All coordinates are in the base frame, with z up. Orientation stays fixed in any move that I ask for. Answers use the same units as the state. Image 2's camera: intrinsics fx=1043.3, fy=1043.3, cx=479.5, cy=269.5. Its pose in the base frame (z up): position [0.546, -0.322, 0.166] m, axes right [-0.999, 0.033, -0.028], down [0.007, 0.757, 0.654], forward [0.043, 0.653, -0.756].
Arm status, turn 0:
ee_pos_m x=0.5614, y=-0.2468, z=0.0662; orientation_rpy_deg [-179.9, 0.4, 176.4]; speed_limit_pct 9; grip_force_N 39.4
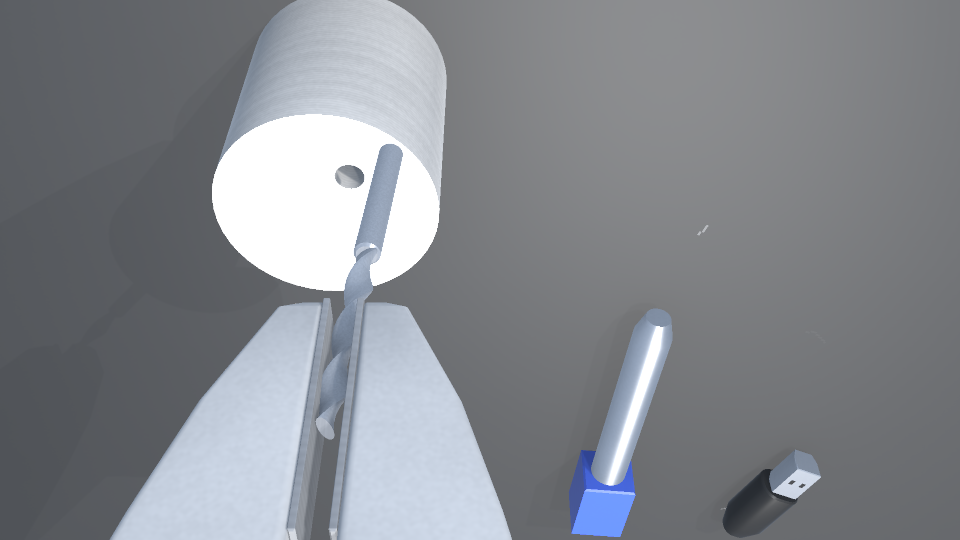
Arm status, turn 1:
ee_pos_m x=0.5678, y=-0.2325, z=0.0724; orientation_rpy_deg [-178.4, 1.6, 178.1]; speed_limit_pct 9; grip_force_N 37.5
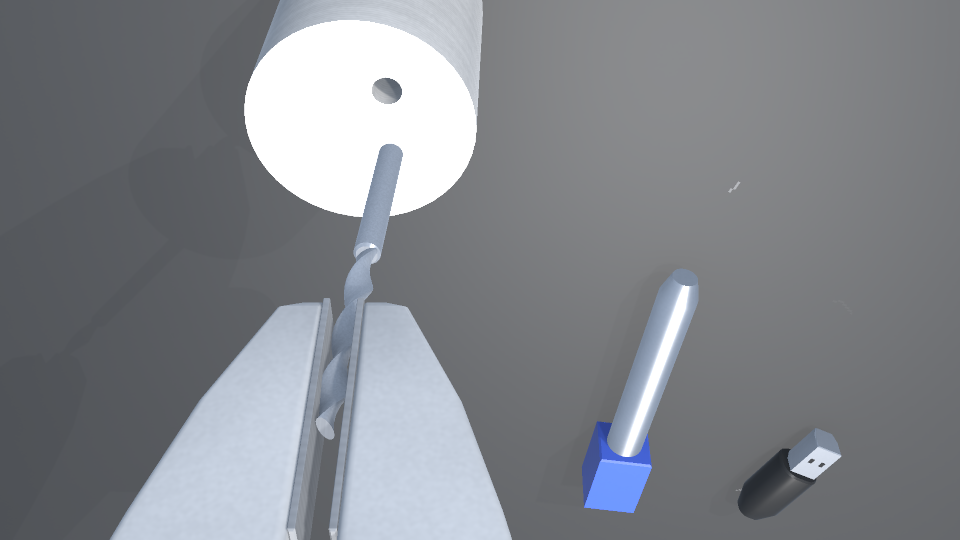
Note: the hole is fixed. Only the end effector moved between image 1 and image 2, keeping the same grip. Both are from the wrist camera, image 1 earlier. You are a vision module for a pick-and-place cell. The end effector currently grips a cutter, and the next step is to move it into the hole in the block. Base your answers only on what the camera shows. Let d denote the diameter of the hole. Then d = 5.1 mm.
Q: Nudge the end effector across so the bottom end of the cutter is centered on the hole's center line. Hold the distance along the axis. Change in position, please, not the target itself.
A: x=0.0023, y=-0.0005, z=0.0000

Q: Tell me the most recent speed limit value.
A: 9%
